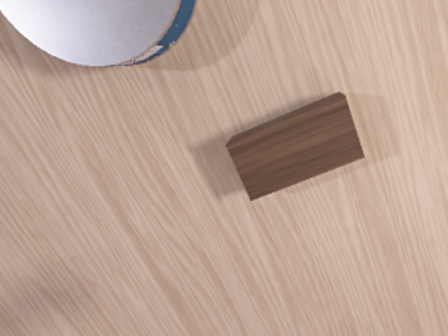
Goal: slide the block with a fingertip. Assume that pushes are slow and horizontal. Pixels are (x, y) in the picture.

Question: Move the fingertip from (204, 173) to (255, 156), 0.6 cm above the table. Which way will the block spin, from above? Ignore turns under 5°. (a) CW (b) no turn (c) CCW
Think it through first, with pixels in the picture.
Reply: In the picture, it goes mostly right.
The center of mass is at (295, 146).
The push's line passes through the center of mass.
Pushing right, through the center of mass, slides it with almost no turn.
Answer: b
